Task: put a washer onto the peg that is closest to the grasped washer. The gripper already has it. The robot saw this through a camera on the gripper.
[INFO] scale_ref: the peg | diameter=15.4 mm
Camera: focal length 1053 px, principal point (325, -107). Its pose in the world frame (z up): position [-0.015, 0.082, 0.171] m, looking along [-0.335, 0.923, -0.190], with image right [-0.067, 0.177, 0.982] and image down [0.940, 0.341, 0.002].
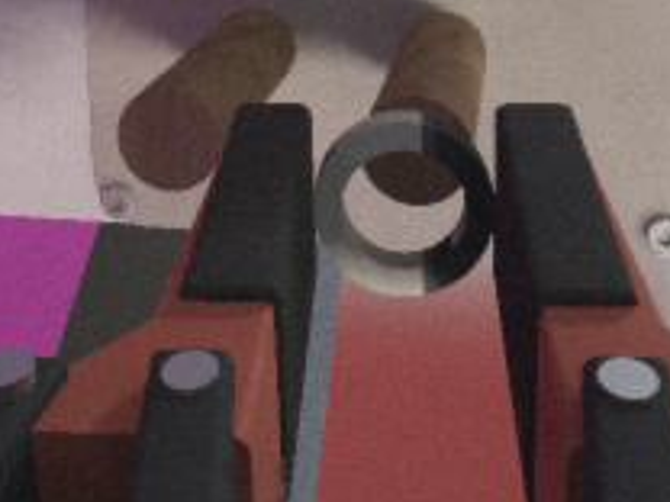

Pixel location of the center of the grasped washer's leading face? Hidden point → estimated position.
(403, 194)
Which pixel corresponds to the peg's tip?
(415, 151)
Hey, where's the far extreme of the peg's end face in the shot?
(400, 203)
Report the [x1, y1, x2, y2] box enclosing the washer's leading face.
[316, 110, 491, 277]
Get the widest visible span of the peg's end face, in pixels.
115 px
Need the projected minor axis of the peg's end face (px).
107 px
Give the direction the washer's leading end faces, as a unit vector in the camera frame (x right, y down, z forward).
[0.07, -0.13, 0.99]
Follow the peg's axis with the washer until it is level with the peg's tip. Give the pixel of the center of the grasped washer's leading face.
(408, 179)
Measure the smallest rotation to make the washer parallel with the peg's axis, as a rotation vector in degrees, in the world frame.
[6, 3, 0]
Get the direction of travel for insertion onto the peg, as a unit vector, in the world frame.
[-0.45, 0.89, 0.00]
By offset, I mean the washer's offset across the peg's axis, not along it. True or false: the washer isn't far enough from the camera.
False
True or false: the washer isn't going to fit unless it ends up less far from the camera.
True
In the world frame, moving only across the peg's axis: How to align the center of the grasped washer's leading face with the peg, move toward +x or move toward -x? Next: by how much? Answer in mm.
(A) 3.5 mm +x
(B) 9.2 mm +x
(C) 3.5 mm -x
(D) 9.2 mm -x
C
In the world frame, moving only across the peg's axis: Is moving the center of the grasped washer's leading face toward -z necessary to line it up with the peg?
No
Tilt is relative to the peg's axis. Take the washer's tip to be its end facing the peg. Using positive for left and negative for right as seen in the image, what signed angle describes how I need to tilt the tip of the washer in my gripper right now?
-7°
